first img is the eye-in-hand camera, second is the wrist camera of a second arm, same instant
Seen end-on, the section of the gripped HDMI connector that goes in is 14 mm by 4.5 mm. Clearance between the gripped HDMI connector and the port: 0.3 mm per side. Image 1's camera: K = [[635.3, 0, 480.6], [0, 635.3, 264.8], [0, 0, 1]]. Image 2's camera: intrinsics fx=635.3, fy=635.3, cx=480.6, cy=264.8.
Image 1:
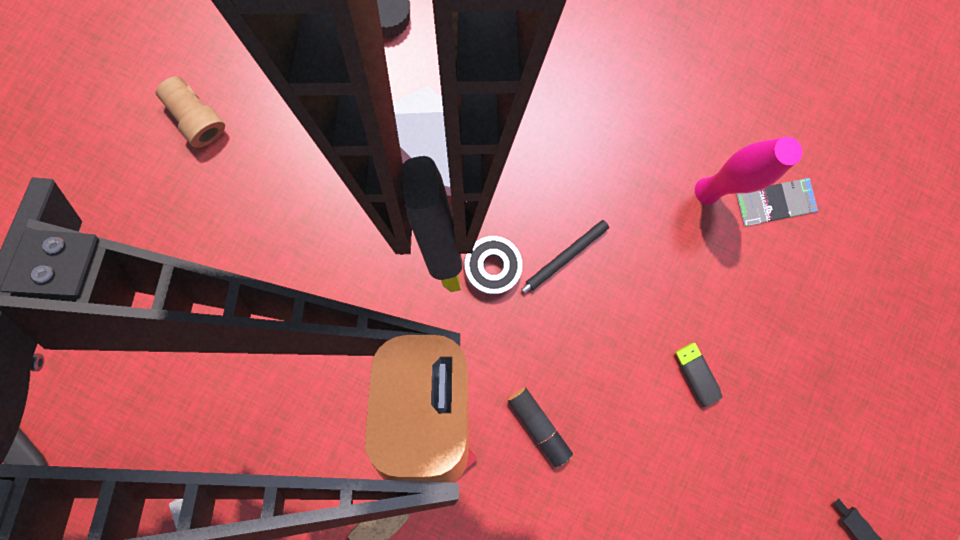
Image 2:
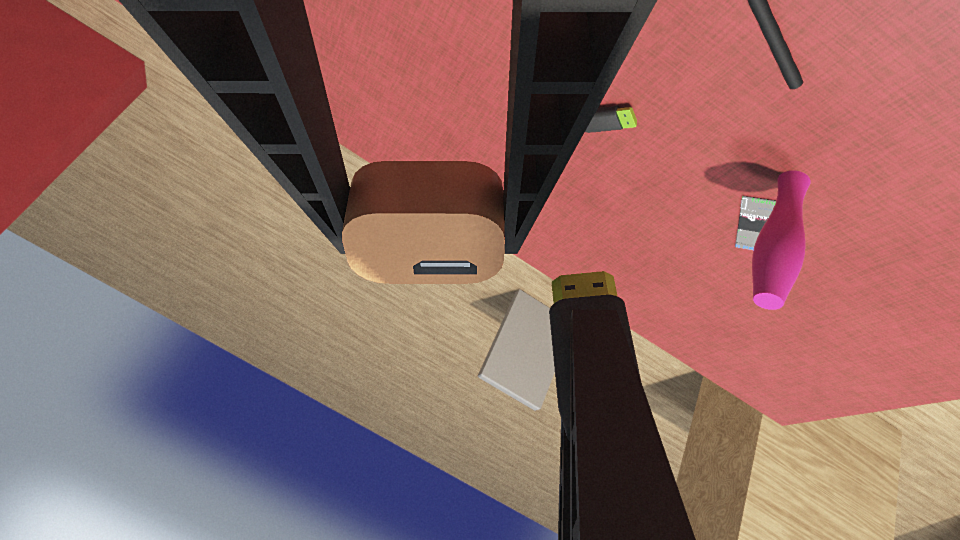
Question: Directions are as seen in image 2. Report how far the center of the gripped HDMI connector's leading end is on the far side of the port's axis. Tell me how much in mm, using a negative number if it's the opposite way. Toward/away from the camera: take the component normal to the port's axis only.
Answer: 4
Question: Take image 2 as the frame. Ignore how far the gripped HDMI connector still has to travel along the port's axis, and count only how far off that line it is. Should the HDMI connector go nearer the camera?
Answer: Yes
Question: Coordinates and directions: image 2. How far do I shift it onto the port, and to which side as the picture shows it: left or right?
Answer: 31 mm to the left
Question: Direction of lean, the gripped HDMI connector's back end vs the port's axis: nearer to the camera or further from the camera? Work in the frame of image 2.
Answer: Nearer
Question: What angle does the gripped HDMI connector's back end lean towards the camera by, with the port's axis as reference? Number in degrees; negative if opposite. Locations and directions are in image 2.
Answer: 6
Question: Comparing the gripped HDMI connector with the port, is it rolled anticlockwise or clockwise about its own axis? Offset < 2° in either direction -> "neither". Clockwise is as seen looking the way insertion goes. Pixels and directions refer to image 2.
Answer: Anticlockwise
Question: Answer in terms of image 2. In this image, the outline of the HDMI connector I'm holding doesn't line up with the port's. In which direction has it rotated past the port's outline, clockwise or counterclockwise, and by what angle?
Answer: Counterclockwise, 8°.
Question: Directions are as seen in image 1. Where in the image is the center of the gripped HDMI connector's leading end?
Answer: (449,269)
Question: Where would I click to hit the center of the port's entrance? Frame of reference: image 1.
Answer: (441,384)
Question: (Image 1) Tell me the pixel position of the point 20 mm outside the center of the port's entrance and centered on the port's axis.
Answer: (436,353)
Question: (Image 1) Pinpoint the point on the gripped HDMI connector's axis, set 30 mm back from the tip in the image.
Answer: (427,205)
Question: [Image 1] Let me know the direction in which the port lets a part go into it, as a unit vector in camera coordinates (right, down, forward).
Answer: [0.01, 0.50, 0.87]
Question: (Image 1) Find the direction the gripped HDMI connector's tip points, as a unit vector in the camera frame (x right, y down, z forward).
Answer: [0.12, 0.49, 0.86]
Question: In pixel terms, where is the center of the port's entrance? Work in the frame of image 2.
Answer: (445,267)
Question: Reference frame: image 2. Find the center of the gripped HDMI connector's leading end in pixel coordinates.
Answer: (582,279)
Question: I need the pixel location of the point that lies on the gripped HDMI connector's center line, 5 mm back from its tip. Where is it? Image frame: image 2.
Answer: (584,295)
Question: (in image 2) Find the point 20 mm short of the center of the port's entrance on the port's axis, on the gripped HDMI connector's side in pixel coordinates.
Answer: (441,342)
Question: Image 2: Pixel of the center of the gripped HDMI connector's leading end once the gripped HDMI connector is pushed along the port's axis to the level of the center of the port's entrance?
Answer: (581,271)
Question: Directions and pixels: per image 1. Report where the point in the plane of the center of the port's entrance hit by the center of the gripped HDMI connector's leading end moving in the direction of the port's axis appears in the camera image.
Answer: (449,273)
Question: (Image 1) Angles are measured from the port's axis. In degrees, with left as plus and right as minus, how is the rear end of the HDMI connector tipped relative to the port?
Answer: +6°
